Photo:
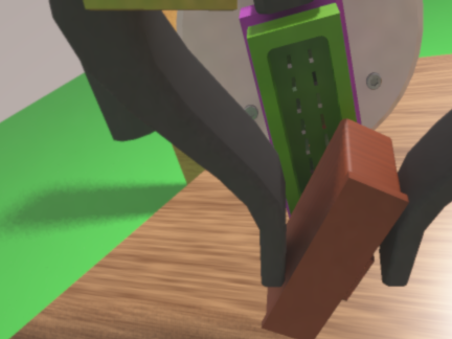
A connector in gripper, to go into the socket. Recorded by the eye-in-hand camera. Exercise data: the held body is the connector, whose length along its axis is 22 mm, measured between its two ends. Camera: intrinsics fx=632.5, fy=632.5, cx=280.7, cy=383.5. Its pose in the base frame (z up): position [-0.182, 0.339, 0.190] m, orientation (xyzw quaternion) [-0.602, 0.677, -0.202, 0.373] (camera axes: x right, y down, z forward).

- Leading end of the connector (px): [325, 203]
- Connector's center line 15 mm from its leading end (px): [327, 249]
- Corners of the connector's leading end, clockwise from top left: [343, 115], [394, 138], [311, 273], [267, 258]
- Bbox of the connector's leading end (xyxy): [267, 115, 394, 273]
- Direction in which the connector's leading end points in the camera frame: [0.02, -0.77, 0.64]
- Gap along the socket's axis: 4.0 mm
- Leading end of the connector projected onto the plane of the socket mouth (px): [324, 195]
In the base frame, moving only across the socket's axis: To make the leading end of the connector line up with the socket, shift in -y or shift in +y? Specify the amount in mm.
1.0 mm -y
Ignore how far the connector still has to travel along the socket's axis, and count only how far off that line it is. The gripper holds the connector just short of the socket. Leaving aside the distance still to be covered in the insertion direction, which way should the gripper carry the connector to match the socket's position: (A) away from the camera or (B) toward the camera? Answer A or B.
B
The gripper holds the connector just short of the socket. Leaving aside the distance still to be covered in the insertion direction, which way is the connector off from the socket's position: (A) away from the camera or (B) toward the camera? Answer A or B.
A
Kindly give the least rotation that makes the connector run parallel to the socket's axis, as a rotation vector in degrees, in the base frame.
[0, 9, 5]
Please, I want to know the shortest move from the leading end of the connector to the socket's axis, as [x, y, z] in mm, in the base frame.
[0.2, -1.0, 11.4]
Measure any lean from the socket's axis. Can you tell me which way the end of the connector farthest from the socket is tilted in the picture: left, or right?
Left
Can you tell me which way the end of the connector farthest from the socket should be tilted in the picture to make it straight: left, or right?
Right
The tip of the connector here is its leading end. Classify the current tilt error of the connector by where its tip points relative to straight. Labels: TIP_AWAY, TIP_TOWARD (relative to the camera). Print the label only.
TIP_TOWARD
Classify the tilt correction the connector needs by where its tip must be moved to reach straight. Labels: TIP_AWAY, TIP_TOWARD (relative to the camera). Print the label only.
TIP_AWAY
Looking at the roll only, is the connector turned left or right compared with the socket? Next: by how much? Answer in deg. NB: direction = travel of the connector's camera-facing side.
37.0 degrees right
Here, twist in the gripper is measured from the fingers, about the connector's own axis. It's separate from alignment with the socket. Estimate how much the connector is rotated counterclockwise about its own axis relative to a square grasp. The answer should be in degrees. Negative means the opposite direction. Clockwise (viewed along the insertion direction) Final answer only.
-23.0
